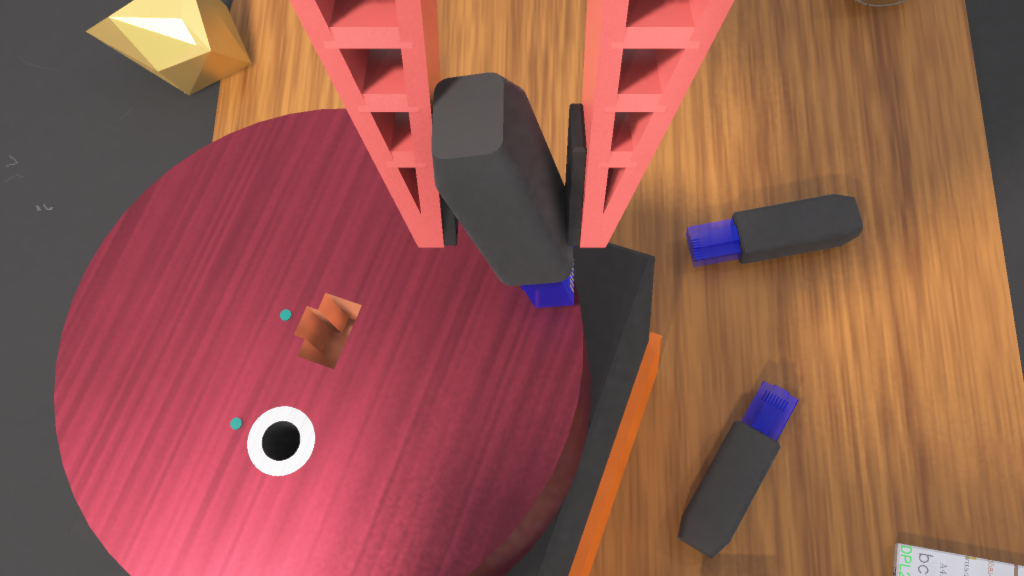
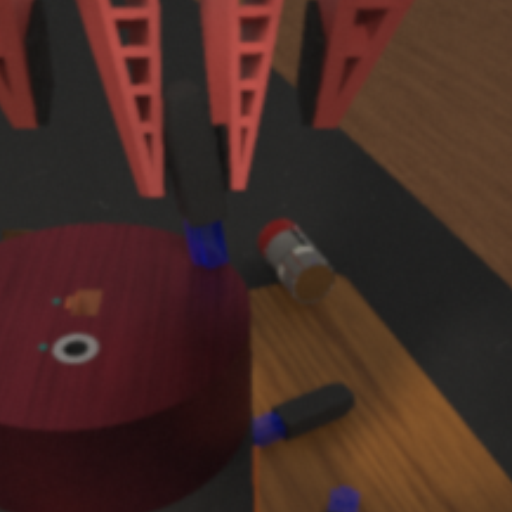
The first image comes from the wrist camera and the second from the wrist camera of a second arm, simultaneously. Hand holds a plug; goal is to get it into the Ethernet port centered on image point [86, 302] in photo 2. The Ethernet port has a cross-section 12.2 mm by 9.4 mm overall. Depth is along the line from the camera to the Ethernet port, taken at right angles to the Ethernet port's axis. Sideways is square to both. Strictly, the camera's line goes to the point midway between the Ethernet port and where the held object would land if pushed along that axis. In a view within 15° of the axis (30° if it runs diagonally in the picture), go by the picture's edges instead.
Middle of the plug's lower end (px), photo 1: (554, 275)
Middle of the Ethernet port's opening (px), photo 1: (329, 330)
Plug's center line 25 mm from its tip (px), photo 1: (521, 213)
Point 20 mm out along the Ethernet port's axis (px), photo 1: (291, 294)
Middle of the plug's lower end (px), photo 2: (211, 256)
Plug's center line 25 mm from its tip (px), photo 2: (197, 182)
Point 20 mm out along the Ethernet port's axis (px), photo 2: (79, 240)
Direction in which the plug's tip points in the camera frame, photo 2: [0.18, 0.88, 0.44]
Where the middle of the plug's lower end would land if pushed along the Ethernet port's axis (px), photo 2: (211, 259)
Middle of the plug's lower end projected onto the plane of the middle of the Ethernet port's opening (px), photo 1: (555, 277)
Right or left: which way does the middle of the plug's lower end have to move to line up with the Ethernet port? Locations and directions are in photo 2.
Left
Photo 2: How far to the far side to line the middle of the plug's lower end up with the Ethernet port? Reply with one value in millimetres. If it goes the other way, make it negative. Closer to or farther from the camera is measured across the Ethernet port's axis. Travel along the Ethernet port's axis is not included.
-17.3
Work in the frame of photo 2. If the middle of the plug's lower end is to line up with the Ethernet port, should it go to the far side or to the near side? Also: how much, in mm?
17.3 mm to the near side
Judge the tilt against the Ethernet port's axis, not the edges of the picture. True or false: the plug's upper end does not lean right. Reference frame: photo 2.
true
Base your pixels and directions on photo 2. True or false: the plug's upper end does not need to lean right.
false
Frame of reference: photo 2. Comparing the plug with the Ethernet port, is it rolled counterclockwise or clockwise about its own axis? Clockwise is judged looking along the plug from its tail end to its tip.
Counterclockwise
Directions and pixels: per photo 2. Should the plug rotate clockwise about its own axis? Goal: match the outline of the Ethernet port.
Yes
